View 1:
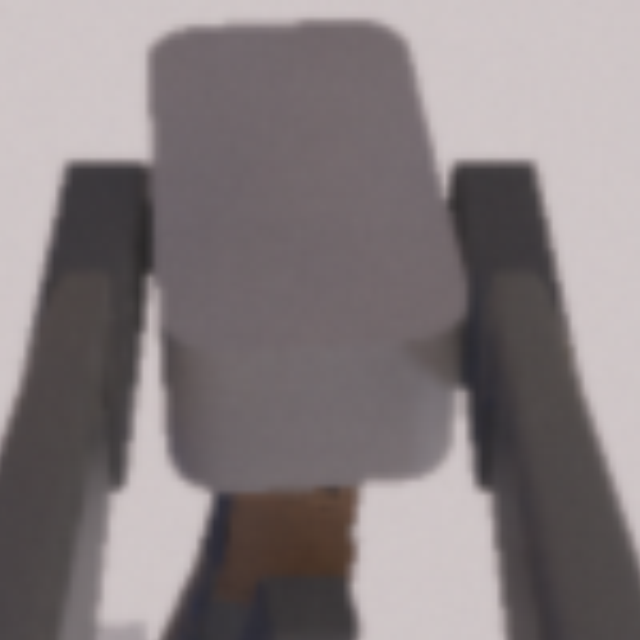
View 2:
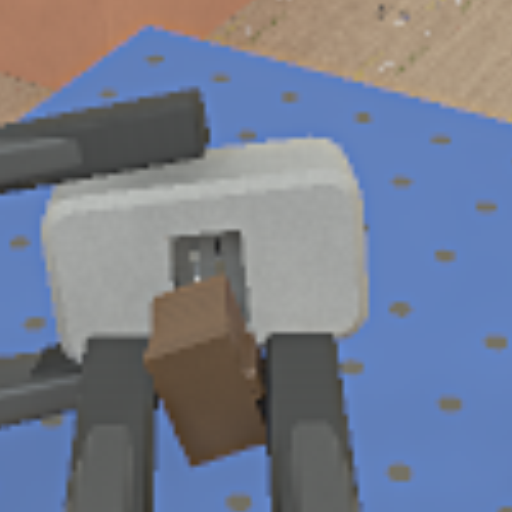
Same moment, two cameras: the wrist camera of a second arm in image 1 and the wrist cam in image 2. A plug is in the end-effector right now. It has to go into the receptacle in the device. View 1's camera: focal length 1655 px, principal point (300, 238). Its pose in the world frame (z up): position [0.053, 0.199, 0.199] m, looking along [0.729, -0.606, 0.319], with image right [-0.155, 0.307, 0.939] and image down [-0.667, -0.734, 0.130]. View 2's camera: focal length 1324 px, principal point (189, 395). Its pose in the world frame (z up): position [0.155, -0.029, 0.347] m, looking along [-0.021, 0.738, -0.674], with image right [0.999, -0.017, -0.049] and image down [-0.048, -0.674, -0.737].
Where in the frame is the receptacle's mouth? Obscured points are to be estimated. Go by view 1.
(283, 318)
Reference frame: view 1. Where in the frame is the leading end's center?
(302, 470)
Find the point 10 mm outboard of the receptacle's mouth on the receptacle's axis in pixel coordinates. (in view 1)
(282, 394)
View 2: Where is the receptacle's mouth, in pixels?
(209, 281)
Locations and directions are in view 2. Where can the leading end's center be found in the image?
(207, 329)
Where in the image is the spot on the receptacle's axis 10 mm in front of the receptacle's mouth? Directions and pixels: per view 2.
(210, 310)
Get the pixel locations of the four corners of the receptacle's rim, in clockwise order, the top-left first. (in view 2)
(167, 237), (241, 229), (251, 324), (179, 332)
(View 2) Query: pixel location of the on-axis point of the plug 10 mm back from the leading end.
(208, 372)
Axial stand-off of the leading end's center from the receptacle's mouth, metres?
0.021 m
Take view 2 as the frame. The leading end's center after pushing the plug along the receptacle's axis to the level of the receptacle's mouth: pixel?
(205, 267)
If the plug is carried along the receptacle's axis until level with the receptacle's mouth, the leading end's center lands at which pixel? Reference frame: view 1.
(305, 319)
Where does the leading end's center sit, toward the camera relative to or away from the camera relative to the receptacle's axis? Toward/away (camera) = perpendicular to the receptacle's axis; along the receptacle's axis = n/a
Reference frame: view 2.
toward
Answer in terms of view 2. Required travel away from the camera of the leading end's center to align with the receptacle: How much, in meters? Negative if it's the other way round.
0.002
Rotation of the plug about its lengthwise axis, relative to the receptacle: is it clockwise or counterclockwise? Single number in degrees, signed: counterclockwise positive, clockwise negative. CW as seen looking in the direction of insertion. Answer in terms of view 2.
14.2
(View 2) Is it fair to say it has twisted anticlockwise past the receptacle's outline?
Yes
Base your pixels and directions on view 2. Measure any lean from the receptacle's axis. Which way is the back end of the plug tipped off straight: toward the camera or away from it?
The back end is tipped away from the camera.
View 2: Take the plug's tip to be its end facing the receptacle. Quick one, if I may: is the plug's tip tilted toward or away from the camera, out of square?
Toward
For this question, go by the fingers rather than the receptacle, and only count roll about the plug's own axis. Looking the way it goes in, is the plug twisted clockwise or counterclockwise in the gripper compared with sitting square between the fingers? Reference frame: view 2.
It's twisted counterclockwise in the gripper.
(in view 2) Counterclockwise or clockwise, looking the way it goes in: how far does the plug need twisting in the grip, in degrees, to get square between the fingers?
clockwise, 19.9 degrees
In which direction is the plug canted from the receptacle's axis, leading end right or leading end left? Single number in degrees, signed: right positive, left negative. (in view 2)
0.8
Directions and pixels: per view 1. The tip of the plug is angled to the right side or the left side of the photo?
It is angled to the right side.
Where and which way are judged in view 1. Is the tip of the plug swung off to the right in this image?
Yes.
